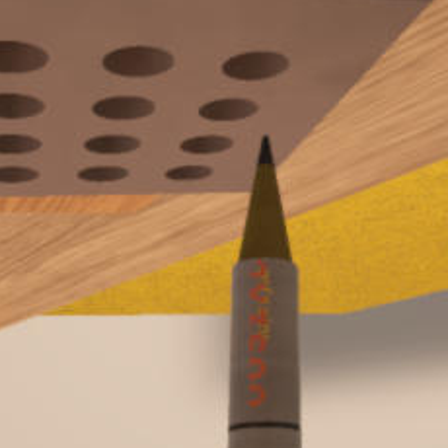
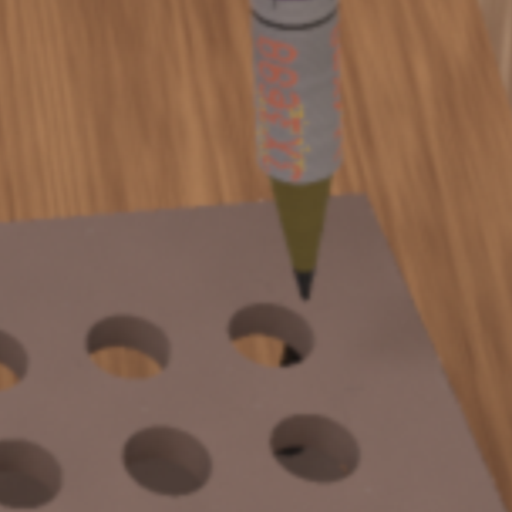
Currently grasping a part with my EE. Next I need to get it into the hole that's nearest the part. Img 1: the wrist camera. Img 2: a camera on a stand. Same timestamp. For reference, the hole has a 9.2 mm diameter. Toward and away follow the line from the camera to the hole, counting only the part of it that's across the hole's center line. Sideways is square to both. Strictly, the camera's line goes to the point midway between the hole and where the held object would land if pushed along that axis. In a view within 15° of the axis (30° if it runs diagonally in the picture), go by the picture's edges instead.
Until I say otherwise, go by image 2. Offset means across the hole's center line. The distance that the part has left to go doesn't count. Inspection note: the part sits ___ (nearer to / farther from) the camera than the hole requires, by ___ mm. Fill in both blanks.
Nearer to, 2 mm

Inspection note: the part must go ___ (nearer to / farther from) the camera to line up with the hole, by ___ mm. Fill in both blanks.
Farther from, 2 mm
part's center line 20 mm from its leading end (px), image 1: x=265, y=277

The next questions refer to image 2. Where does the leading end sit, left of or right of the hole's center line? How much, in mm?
3 mm right

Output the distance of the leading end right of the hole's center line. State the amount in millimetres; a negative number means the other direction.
3
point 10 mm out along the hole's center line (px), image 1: x=263, y=136
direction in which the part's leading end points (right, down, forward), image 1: [-0.02, -0.89, 0.46]
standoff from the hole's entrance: 9 mm
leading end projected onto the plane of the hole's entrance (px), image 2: x=292, y=355
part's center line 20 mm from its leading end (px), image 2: x=299, y=148
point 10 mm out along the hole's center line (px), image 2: x=285, y=271
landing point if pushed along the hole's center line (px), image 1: x=259, y=76
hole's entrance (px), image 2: x=271, y=334

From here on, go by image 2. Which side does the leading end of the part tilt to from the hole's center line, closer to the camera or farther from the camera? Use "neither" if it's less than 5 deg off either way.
neither

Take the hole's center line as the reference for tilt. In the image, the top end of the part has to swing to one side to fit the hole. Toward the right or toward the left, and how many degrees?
Toward the right, 11°

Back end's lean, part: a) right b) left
b
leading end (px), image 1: x=265, y=137
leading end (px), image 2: x=305, y=298
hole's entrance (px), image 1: x=255, y=66
